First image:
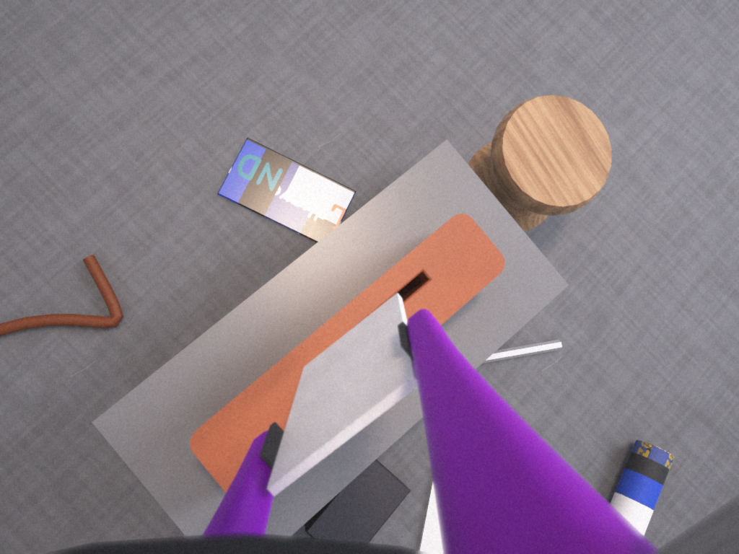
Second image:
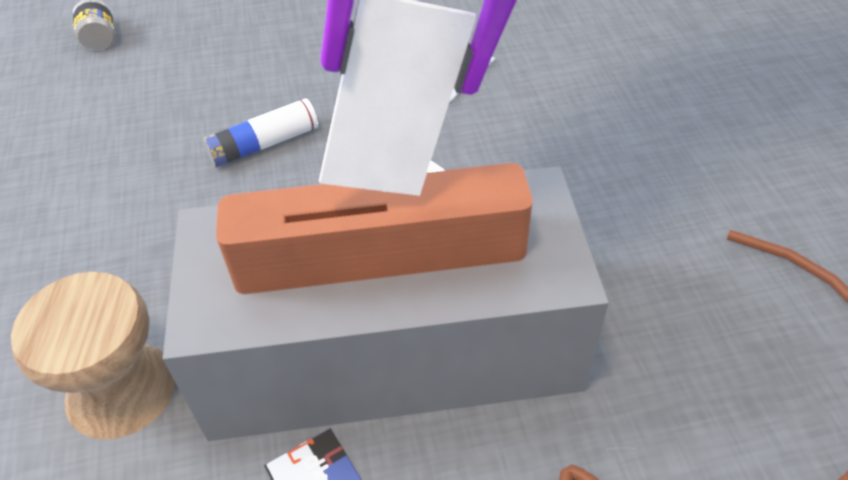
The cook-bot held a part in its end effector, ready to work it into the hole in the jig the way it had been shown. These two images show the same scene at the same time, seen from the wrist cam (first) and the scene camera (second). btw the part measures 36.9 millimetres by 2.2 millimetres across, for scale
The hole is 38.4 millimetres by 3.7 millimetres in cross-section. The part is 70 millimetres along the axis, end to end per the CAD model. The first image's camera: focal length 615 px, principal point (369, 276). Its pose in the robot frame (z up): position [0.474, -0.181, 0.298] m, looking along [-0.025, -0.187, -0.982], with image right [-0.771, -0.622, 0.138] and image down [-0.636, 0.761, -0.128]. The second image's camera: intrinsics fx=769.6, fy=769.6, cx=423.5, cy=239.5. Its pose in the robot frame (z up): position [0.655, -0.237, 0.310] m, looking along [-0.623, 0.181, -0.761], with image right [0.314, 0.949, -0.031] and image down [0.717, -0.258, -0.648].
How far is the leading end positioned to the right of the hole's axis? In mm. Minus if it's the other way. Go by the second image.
13.6
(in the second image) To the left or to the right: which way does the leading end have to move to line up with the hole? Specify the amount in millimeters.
13.6 mm left
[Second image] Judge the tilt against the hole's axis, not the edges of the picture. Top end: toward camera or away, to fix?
toward
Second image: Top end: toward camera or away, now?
away
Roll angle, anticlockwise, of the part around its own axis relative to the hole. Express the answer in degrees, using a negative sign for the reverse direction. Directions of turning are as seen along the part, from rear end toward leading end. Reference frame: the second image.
0
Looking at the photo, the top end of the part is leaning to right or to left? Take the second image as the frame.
right
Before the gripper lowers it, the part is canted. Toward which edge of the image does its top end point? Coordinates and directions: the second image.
Right
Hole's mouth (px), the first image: (383, 311)
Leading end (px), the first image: (352, 332)
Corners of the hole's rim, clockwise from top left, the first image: (334, 344), (422, 270), (430, 279), (342, 353)
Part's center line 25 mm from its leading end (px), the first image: (349, 359)
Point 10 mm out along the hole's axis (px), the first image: (388, 309)
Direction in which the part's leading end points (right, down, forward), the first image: [0.00, -0.20, 0.98]
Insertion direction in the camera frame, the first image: [-0.14, 0.13, 0.98]
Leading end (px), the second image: (370, 188)
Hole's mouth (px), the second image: (336, 212)
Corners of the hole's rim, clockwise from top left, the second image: (284, 215), (386, 203), (387, 210), (284, 222)
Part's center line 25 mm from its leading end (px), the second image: (386, 129)
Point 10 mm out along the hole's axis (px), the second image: (333, 194)
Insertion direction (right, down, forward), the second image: [0.03, 0.65, 0.76]
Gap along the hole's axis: 12.7 mm
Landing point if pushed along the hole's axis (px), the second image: (373, 211)
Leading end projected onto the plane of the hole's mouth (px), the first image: (348, 334)
